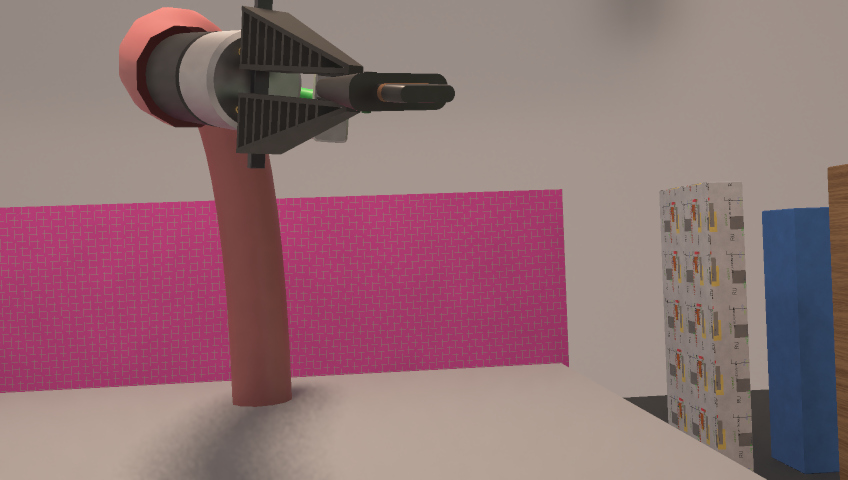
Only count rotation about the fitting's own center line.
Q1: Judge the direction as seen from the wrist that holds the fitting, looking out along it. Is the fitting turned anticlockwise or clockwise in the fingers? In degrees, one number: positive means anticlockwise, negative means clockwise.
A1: -5
